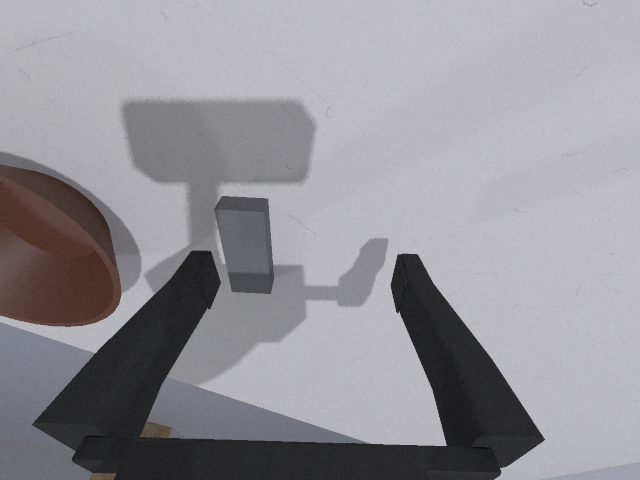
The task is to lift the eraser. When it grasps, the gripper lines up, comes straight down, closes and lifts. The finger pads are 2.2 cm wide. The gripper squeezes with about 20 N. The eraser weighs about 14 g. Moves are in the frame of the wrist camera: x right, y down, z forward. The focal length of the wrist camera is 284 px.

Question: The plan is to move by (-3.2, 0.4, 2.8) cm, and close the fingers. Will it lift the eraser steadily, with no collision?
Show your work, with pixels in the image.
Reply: Open fingertips: (179, 269) and (326, 271)
Their height above the table: 0.7 cm
Way in: clear.
The fingers overlap it by 0.6 cm from their tips.
Width at the pads: 2.3 cm
Once gripped, the pads press on it head-on.
Weight: about 14 g
Center of mass: (248, 249), 1.6 cm horizontally from the middle of where it's gripped
The pads can hold that.
Answer: Yes.
